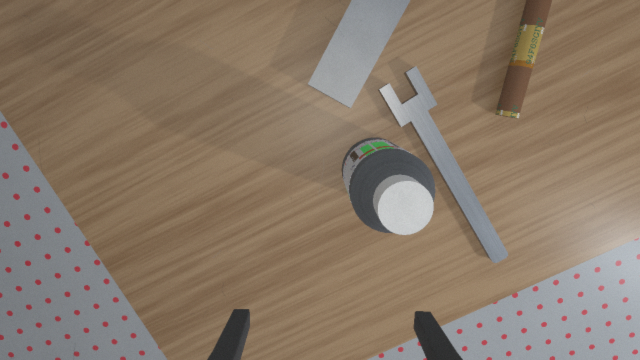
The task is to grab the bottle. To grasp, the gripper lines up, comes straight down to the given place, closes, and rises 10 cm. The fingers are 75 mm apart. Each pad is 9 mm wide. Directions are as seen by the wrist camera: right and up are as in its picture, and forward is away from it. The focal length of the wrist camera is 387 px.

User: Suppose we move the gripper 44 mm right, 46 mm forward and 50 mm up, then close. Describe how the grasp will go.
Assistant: It's held firmly, and lifts cleanly.
